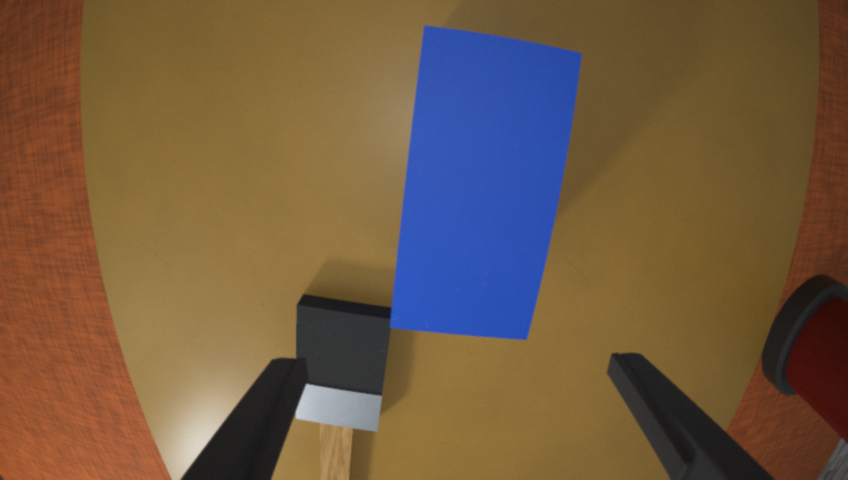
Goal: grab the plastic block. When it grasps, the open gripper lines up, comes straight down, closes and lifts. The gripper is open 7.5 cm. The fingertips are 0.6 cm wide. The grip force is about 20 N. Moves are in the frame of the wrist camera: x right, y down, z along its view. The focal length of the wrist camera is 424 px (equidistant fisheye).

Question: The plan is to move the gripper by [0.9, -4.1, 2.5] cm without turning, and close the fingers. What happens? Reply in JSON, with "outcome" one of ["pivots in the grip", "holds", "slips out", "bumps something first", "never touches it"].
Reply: {"outcome": "never touches it"}
